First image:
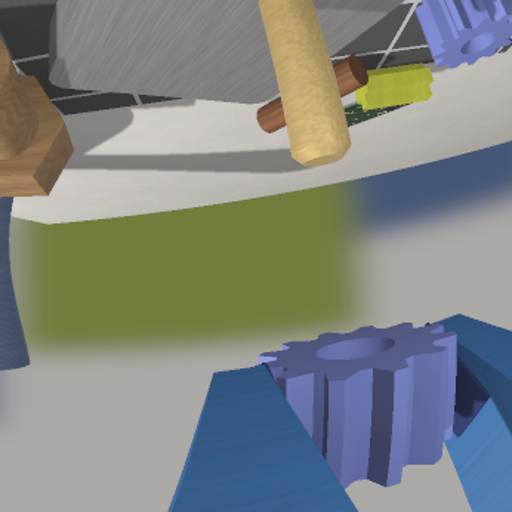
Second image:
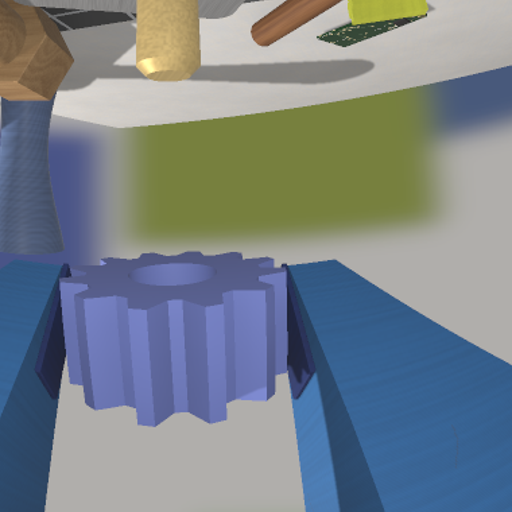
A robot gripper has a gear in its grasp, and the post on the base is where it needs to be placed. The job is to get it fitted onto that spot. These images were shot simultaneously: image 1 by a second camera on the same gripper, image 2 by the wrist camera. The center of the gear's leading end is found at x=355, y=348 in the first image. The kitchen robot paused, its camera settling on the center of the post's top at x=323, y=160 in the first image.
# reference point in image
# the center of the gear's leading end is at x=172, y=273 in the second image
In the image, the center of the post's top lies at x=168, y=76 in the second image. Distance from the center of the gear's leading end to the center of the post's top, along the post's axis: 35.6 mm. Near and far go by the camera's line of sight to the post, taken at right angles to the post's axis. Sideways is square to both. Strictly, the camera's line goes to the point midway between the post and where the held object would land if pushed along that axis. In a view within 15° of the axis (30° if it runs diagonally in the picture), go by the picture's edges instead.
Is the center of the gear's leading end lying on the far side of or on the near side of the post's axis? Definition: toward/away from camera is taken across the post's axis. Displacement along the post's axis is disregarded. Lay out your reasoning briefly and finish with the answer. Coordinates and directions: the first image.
The first image: leading end at x=355, y=348, post at x=323, y=160
The second image: leading end at x=172, y=273, post at x=168, y=76
Let g be the gap along the axis, d the offset away from the first image's camera, and s the offset to the right in the first image
s ≈ 2.4 mm
In the first image it looks 34.1 mm out along the axis: 0.98 g + 0.21 d = 34.1
In the second image it looks 0.1 mm across the axis (right is positive): 0.57 d + 0.82 s = 0.1
Solving: g = 35.5 mm, d = -3.3 mm
Answer: Near side
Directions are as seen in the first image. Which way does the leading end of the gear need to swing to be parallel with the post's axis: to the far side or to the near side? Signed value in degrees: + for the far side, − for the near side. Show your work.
If it were straight, the gear would be seen about 101° from end-on
It's seen about 104° from end-on
Its rear end leans 104 - 101 = 3° to the far side, so its leading end points to the near side
Answer: +3
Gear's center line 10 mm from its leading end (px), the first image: x=355, y=399
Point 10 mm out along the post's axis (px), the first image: x=331, y=211
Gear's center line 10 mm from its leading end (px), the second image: x=175, y=326
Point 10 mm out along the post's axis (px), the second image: x=169, y=129
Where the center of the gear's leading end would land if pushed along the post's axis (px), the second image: x=169, y=70
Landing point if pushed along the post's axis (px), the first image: x=334, y=154
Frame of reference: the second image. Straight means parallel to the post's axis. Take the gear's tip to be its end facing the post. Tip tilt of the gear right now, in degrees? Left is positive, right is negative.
+2°
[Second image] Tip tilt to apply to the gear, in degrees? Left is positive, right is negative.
-2°
